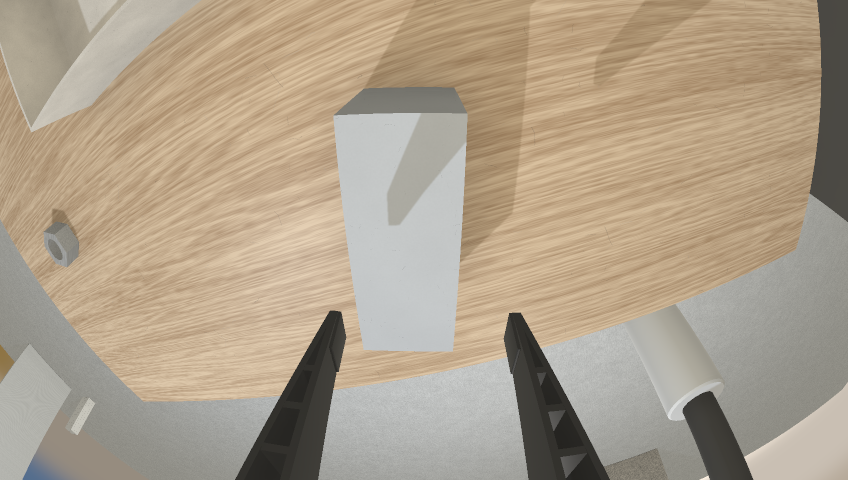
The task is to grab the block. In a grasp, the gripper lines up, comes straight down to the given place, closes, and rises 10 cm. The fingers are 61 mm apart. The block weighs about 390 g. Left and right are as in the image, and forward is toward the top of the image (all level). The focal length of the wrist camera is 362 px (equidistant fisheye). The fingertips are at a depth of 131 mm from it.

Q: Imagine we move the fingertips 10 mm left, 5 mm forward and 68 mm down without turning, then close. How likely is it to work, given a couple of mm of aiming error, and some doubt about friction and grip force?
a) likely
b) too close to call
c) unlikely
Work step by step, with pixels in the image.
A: Open fingertips: (348, 223) and (465, 224)
Their height above the table: 38 mm
Way in: clear.
The fingers overlap it by 32 mm from their tips.
Width at the pads: 49 mm
Once gripped, the pads press on it head-on.
Weight: about 390 g
Center of mass: (407, 218), 2 mm horizontally from the middle of where it's gripped
The pads can hold that.
Answer: a

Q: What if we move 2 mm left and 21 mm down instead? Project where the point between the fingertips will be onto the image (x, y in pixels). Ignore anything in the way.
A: (420, 289)

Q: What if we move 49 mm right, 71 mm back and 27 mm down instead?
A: (512, 377)

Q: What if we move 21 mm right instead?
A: (482, 326)

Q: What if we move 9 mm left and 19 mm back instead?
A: (403, 358)

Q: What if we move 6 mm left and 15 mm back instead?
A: (409, 353)

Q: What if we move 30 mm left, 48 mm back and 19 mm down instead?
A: (365, 364)

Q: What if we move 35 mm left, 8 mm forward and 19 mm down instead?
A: (339, 277)

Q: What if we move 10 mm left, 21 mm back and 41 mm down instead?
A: (406, 296)
